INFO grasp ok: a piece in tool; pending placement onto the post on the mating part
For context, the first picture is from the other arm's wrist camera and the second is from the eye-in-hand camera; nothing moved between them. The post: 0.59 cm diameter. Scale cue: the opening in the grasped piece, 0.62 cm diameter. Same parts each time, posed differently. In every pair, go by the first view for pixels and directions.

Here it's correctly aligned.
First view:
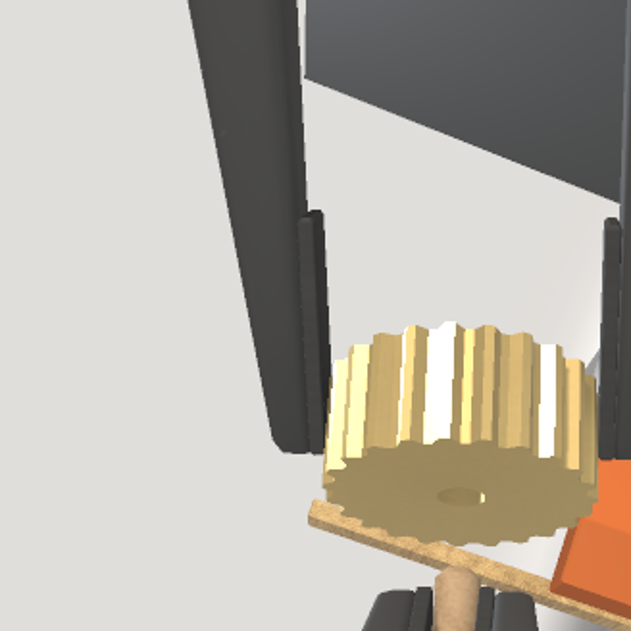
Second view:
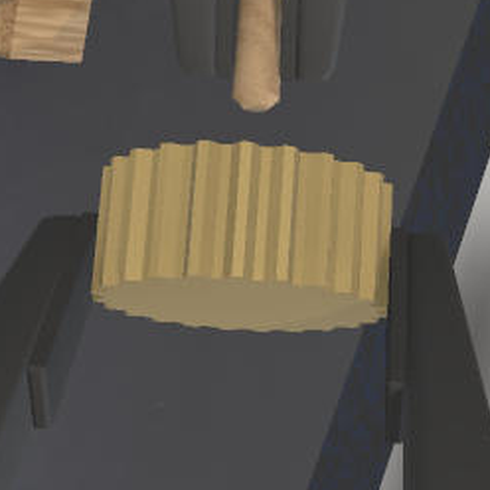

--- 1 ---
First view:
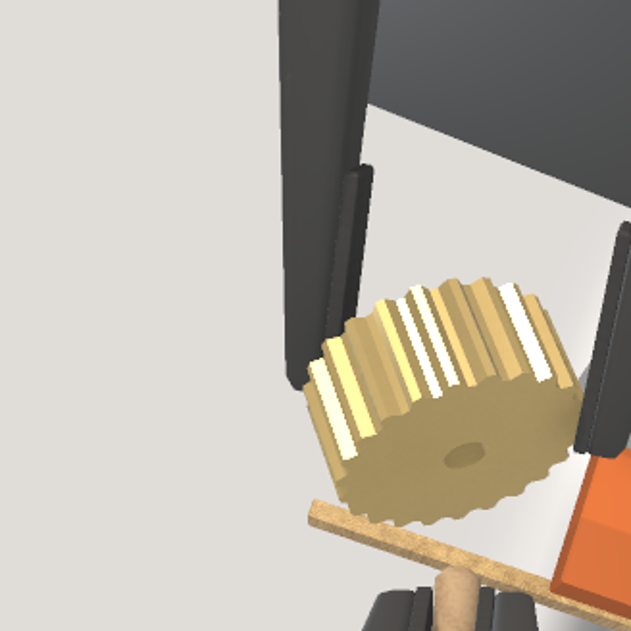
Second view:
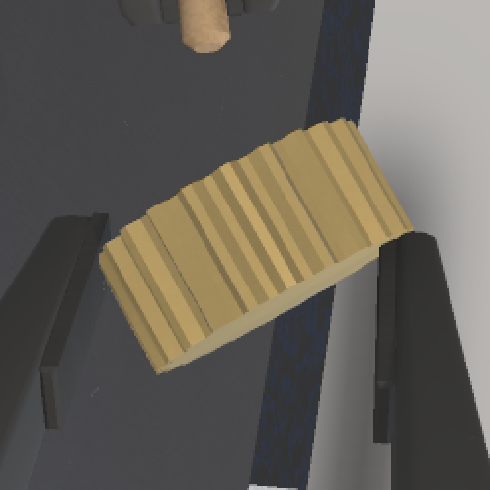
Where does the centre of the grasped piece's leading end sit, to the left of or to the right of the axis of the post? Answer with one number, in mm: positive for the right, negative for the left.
0.4
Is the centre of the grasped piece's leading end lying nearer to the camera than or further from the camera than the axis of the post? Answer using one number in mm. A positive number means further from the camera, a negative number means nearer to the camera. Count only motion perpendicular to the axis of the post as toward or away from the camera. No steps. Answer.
3.3
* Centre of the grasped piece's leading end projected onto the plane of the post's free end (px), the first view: (460, 579)
